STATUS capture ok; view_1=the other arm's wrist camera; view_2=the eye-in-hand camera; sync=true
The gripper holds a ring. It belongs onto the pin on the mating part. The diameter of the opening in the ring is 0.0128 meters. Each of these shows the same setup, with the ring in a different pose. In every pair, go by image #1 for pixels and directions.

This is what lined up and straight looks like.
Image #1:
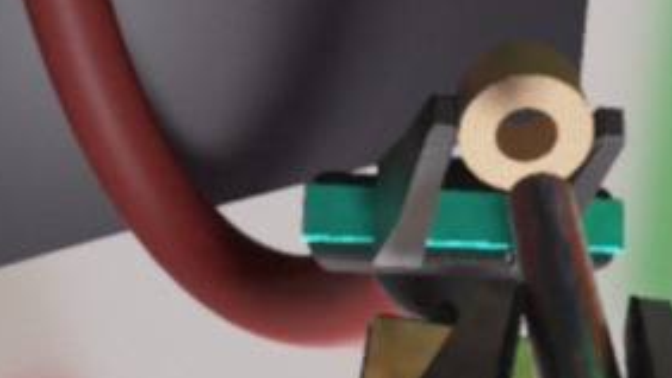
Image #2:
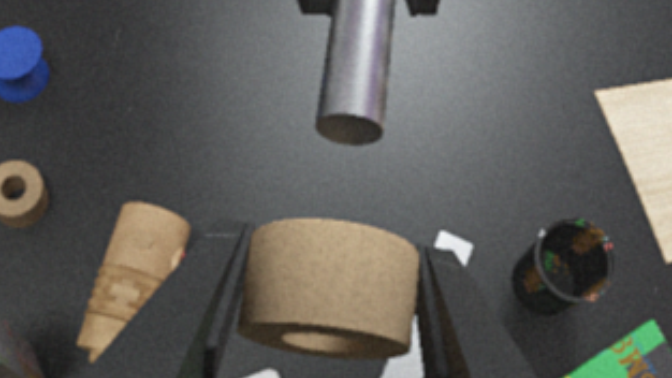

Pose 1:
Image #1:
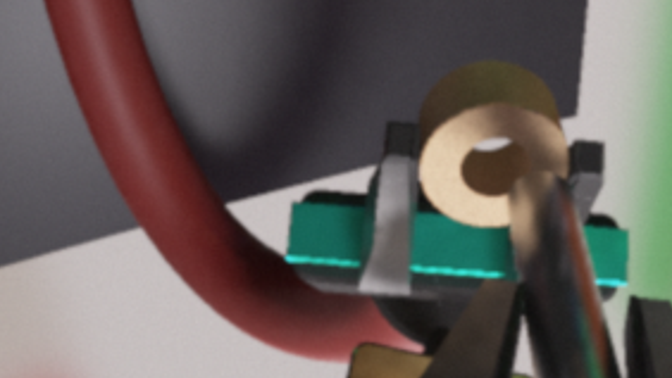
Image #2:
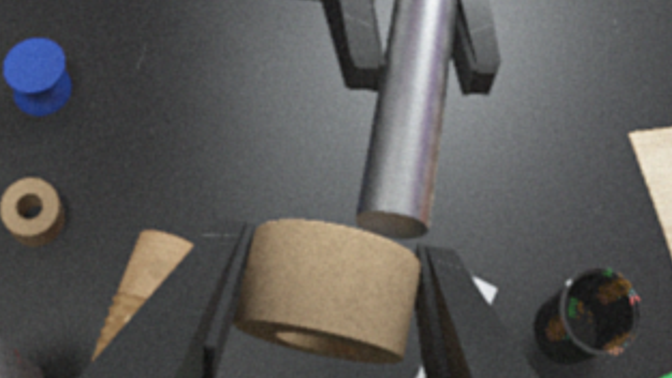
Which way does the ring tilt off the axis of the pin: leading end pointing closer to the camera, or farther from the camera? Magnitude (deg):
2 degrees farther
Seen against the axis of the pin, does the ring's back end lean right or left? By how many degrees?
1 degree left
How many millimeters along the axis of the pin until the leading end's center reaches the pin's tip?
4.9 mm

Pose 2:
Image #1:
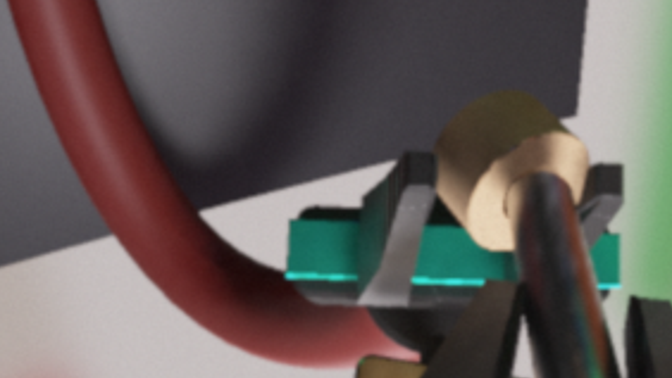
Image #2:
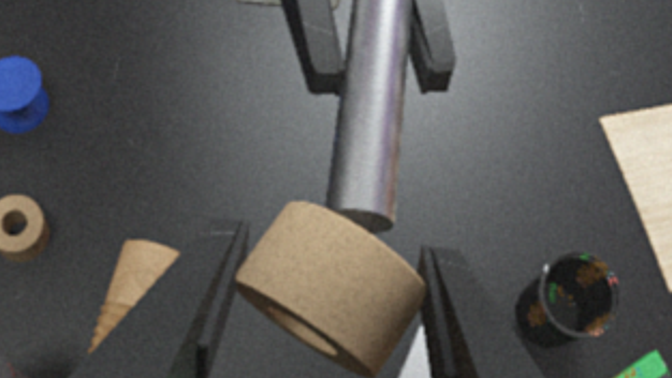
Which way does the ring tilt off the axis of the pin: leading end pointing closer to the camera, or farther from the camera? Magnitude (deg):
12 degrees farther
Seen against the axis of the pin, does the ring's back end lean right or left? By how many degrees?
25 degrees left
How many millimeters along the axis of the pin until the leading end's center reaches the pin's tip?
6.6 mm

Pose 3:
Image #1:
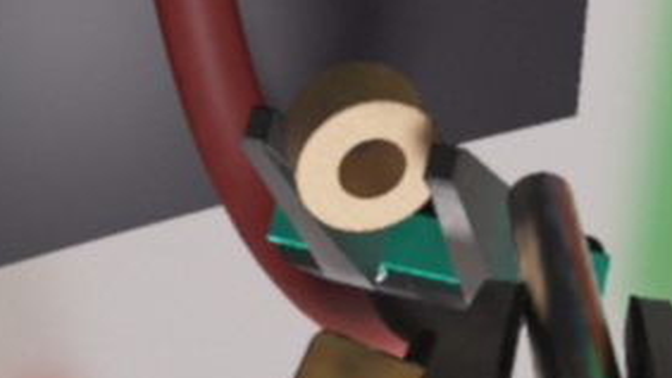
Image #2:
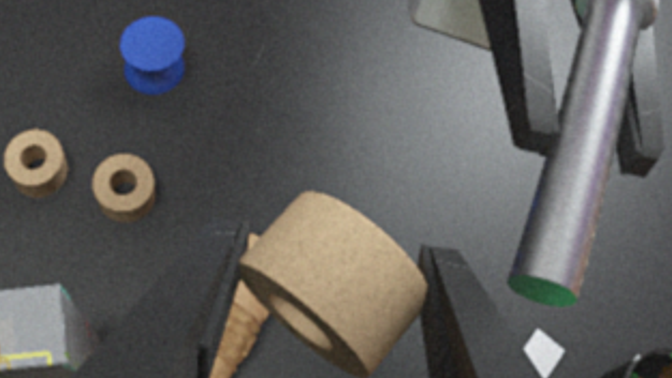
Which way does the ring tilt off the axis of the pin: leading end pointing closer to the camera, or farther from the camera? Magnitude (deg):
2 degrees farther
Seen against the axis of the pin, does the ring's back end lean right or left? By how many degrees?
17 degrees left
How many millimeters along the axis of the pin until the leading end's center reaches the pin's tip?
4.3 mm
